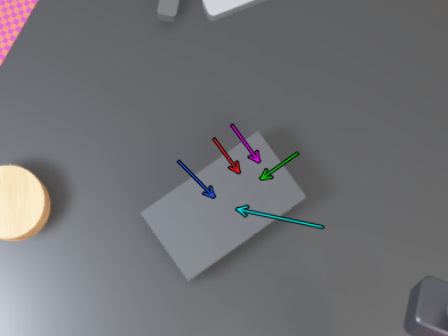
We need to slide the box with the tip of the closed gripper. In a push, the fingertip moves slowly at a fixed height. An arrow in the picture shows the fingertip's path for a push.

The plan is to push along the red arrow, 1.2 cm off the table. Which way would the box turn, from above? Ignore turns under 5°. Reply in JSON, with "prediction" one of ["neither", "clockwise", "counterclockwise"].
{"prediction": "clockwise"}

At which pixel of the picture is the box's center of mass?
(222, 207)

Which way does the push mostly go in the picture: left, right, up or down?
down
